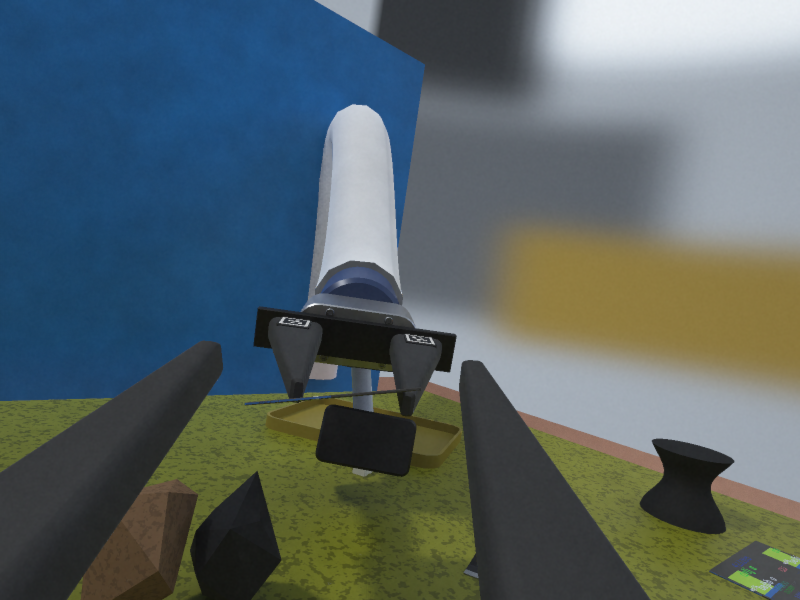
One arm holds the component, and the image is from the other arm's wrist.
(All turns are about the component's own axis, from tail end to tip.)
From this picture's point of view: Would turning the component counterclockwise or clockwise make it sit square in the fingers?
clockwise

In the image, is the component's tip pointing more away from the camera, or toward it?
toward
